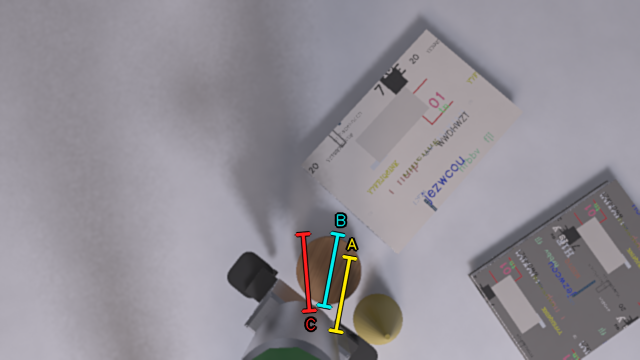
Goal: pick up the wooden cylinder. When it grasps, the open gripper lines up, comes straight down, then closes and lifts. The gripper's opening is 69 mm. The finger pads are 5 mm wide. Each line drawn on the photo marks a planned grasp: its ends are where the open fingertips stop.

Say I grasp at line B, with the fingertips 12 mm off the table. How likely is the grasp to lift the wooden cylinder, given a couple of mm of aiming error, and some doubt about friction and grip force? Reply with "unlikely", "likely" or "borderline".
likely
